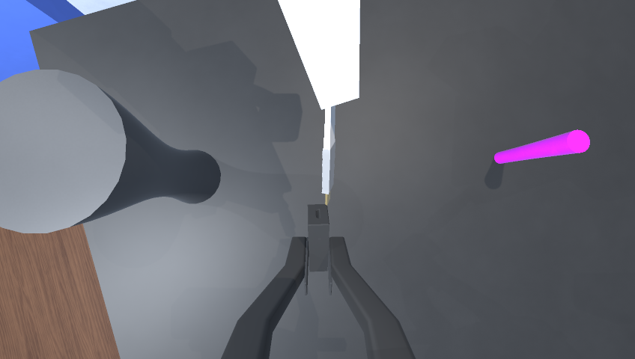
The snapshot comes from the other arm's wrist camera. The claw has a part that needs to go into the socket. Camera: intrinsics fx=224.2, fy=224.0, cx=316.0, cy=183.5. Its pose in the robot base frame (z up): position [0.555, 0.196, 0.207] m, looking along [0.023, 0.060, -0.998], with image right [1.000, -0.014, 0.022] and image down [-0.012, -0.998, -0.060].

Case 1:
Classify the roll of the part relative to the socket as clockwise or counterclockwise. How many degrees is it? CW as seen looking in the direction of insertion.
Hard to tell from this view: probably between 42 deg clockwise and 14 deg clockwise. A closer look or another angle would help.

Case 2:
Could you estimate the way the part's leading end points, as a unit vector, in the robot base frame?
[0.01, -0.77, -0.63]

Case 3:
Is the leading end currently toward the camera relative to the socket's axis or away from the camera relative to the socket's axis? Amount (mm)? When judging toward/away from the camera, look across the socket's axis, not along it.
Away, 9.1 mm

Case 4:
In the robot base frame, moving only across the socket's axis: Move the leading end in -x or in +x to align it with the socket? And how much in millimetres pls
-x, 5.4 mm

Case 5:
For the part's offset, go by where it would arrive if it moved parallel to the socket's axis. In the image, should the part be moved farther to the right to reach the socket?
No

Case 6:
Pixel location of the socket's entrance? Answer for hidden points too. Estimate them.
x=317, y=213

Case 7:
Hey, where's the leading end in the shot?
x=327, y=201

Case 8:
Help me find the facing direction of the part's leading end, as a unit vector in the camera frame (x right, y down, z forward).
[0.00, 0.81, 0.58]

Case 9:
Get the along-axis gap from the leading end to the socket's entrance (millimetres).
0.4 mm

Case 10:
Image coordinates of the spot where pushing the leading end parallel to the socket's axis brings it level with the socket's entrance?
x=327, y=202

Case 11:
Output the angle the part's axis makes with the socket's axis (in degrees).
0 deg
